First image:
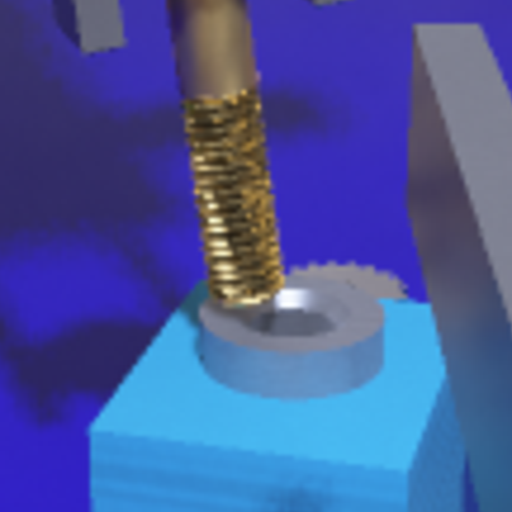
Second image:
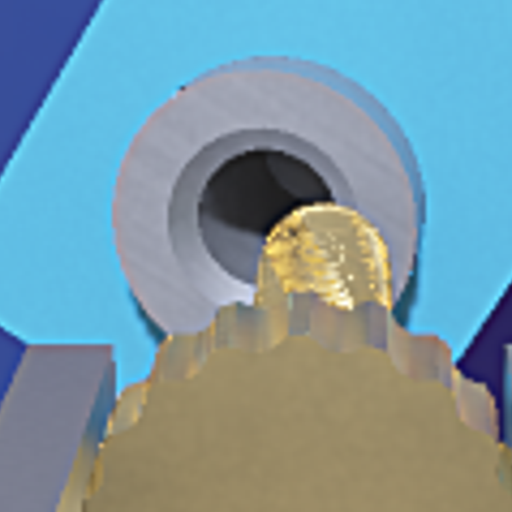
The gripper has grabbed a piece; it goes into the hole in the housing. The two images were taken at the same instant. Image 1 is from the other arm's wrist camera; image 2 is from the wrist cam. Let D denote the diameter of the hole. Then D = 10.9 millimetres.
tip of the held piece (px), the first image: (247, 290)
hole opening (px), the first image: (292, 312)
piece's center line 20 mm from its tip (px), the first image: (226, 142)
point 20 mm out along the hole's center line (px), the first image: (293, 163)
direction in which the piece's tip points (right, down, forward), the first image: [0.13, 0.93, 0.33]
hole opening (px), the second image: (263, 224)
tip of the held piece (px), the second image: (325, 266)
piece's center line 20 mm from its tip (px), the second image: (318, 350)
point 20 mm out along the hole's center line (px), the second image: (214, 290)
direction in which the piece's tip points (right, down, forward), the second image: [0.00, -0.38, 0.92]
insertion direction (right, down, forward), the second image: [0.12, -0.34, 0.93]
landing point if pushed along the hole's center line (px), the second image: (330, 258)
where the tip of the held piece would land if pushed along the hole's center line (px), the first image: (247, 309)
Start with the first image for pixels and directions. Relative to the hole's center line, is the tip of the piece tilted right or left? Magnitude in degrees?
right, 7°
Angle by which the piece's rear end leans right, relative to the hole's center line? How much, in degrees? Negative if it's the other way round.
-7
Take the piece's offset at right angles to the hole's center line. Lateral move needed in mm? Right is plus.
6 mm
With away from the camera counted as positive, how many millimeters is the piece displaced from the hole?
1 mm
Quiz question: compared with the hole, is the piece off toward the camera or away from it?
Away from it
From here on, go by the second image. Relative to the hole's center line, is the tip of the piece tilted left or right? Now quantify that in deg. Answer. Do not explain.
left, 7°
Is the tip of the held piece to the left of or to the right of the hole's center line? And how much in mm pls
right, 5 mm
